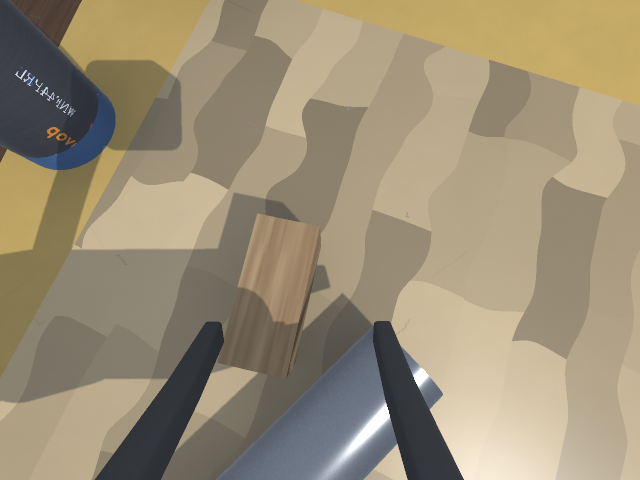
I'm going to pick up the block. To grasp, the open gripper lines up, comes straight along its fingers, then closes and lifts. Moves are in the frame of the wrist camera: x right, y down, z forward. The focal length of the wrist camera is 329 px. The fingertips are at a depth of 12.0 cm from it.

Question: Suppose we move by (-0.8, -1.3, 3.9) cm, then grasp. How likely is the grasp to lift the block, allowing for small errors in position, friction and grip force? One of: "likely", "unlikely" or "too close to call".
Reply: likely

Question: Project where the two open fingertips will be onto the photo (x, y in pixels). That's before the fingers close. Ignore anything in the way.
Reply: (230, 283) and (344, 282)

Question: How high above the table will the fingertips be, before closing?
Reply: 0.8 cm

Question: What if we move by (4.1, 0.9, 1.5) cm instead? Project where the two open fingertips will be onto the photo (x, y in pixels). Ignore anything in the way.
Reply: (333, 345) and (467, 344)

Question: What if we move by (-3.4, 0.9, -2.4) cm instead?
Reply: (83, 387) and (270, 387)

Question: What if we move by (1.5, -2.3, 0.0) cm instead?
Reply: (263, 270) and (414, 269)

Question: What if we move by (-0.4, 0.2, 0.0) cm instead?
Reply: (211, 337) and (361, 336)

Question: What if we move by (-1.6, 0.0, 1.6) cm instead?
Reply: (195, 321) and (327, 321)

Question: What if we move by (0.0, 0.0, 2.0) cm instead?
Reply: (236, 319) and (365, 319)

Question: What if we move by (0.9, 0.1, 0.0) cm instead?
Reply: (248, 335) and (398, 335)

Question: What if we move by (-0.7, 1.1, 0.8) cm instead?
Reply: (211, 356) and (352, 355)
